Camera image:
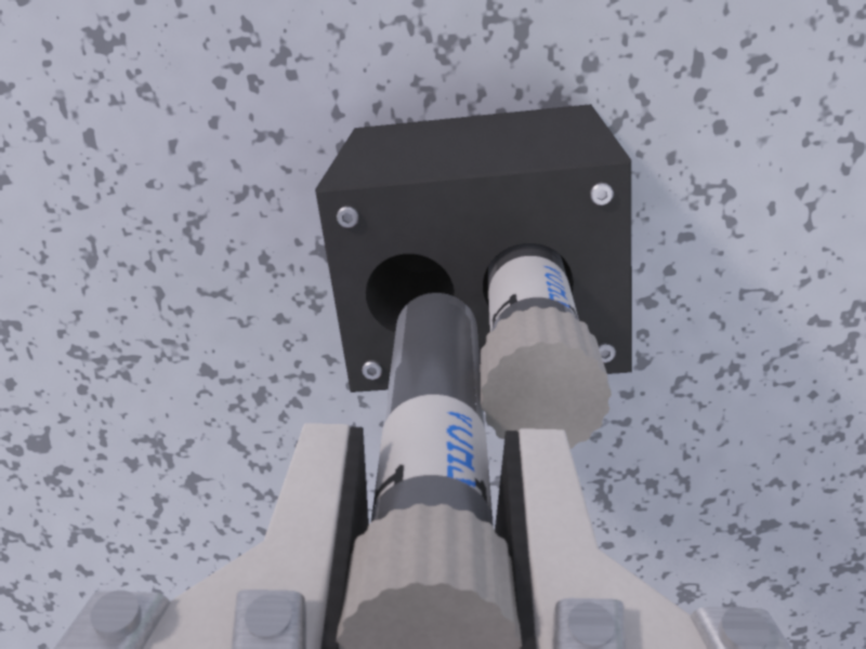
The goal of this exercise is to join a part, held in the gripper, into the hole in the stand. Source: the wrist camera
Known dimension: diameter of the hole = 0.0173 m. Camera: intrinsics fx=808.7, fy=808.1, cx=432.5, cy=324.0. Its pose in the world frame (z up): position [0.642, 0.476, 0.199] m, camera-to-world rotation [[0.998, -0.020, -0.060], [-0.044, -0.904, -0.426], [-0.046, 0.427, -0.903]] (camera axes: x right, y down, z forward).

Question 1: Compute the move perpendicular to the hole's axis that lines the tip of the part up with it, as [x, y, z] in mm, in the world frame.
[-5.4, 3.2, 0.0]
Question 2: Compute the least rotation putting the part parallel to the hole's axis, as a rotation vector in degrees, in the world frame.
[0, -2, 0]
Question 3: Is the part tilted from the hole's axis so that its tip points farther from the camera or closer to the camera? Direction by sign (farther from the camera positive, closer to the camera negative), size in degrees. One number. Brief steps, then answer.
If it were straight, the part would be seen about 26° from end-on
It's seen about 25° from end-on
Its rear end leans 26 - 25 = 1° closer to the camera, so its tip points farther from the camera
=> 1
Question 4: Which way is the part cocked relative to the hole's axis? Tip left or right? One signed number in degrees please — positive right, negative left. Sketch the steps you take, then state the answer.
Tip at (436,327)
50 mm back along its center line: (432,492)
If it were straight, that would be at (420,493)
The difference has a component of 11.5 px right
At about 7.7 px/mm, that's 11.5 / 7.7 = 1.5 mm
Its rear end leans asin(1.5 / 50) = 2° that way, so its tip points left
=> -2
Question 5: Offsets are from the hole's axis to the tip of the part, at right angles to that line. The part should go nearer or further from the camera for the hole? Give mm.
Nearer, 2.2 mm.
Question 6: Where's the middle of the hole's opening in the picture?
(410,295)
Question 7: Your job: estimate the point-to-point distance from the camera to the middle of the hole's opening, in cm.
15.7 cm
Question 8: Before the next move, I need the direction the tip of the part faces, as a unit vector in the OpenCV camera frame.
[0.01, -0.42, 0.91]
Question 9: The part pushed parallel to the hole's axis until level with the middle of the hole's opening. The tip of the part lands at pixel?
(438,309)
